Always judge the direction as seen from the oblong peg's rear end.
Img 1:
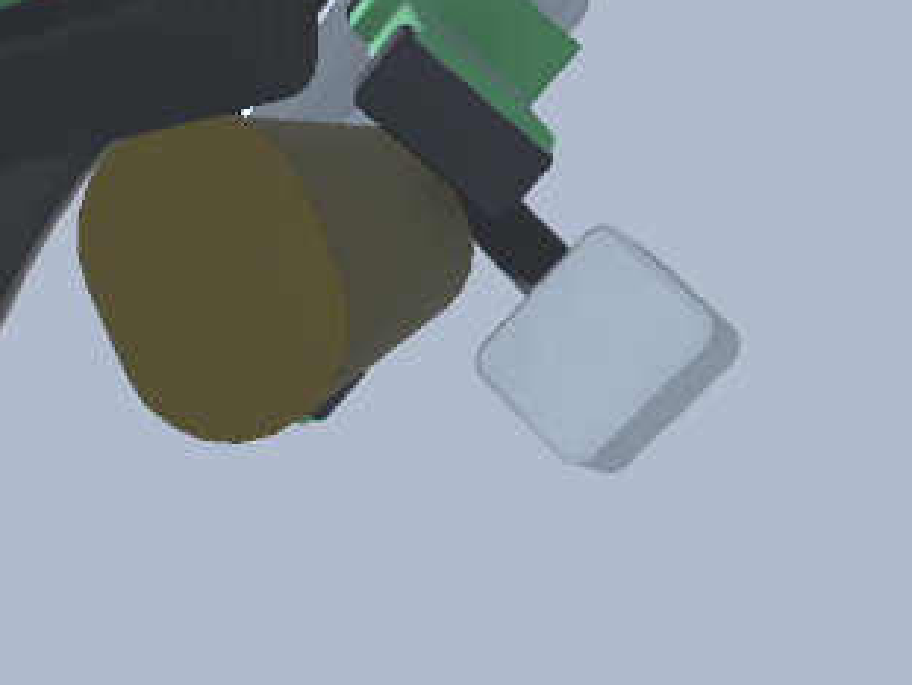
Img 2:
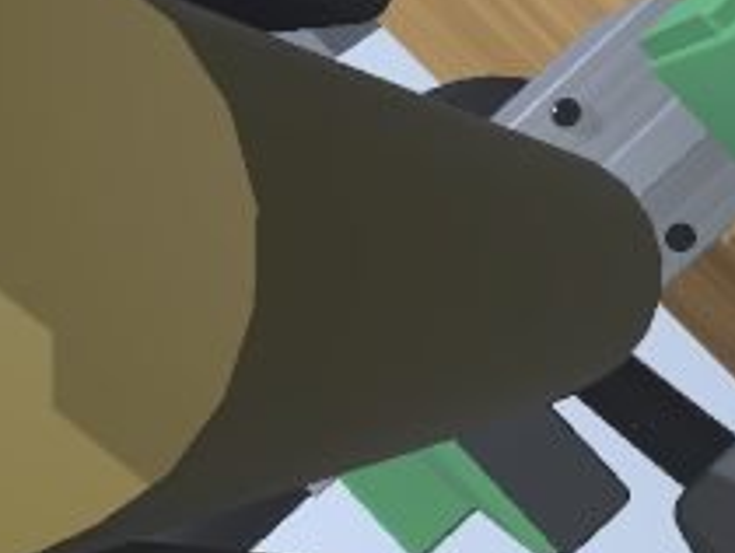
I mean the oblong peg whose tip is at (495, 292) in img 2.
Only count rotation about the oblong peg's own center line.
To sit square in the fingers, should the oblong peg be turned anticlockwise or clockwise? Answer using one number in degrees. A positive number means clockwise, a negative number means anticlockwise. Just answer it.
+25

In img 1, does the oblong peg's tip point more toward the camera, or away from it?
toward

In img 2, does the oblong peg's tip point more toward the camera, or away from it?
away
